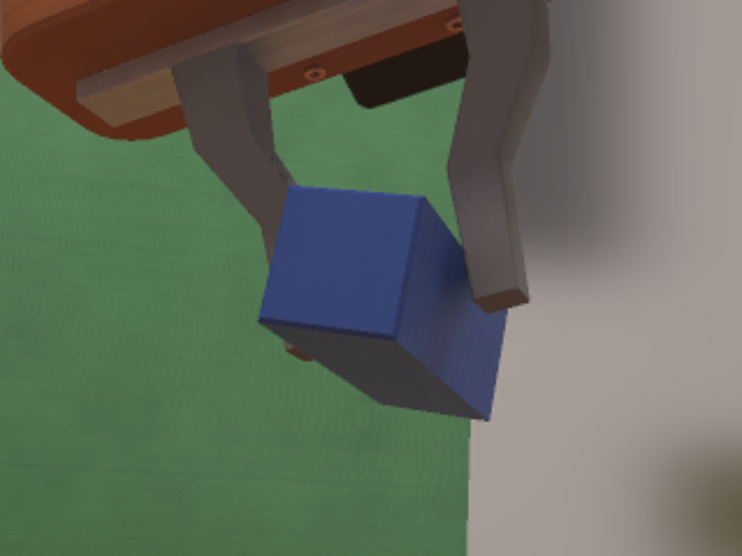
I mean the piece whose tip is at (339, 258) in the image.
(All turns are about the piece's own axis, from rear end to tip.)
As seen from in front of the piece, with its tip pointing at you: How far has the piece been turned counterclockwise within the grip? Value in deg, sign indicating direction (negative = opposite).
-21
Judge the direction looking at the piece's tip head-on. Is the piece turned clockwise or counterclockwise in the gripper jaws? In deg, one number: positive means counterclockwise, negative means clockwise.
-21
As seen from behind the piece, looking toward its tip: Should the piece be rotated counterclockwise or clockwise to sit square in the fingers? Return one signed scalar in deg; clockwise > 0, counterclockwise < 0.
21
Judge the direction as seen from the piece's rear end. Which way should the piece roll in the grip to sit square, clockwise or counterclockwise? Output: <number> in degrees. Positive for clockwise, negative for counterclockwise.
21
